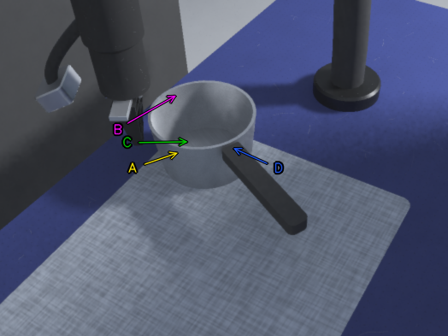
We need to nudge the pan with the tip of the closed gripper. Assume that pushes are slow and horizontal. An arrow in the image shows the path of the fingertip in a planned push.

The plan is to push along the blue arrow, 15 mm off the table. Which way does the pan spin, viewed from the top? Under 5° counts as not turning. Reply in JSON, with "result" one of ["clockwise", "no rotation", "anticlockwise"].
{"result": "anticlockwise"}
